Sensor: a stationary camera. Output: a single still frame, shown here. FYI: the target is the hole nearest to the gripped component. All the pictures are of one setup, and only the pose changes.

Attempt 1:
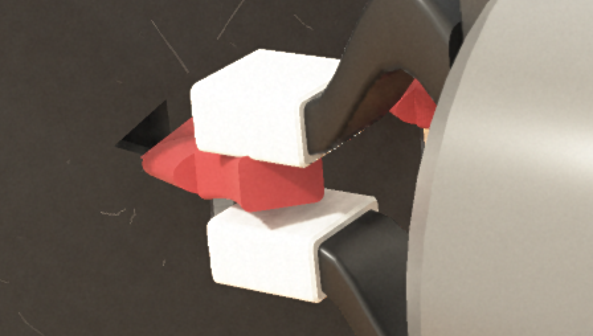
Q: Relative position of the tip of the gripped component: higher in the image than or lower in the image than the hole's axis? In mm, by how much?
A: Higher, 1.3 mm

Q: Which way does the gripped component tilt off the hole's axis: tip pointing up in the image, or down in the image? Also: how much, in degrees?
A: Down, 12°

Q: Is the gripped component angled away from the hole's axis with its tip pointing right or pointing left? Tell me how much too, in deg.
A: Right, 1°

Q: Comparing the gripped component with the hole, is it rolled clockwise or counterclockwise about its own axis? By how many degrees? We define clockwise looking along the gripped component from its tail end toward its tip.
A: Clockwise, 7°

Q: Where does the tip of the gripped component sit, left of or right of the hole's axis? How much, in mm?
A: Left, 1.0 mm

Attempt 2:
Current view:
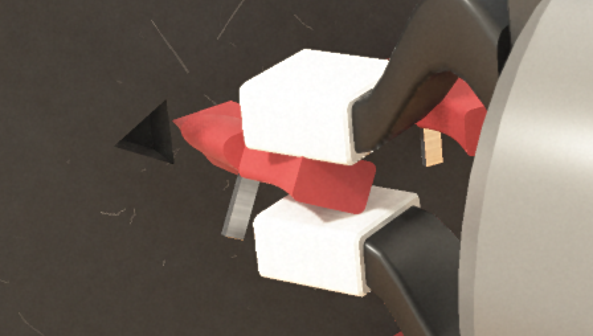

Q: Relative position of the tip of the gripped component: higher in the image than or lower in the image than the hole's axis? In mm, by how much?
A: Higher, 3.1 mm

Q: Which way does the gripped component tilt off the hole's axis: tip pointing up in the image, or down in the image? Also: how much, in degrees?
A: Down, 5°

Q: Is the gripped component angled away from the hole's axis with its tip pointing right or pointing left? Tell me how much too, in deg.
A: Left, 3°

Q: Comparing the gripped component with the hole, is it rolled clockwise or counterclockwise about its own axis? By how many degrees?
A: Clockwise, 27°

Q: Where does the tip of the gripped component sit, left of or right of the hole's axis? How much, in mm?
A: Right, 5.4 mm

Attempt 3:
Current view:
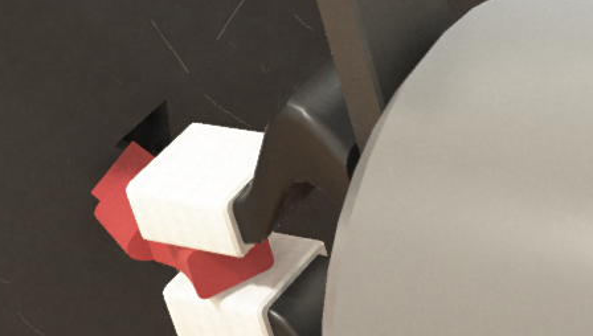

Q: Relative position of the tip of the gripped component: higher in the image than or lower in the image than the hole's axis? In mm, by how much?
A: Lower, 4.8 mm

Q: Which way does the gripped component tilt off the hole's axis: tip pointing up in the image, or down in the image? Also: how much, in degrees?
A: 0°

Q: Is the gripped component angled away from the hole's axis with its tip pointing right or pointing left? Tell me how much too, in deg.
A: 0°

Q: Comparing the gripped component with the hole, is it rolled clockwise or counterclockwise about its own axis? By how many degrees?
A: Counterclockwise, 10°

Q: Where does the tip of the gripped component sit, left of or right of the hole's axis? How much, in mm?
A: Left, 5.9 mm
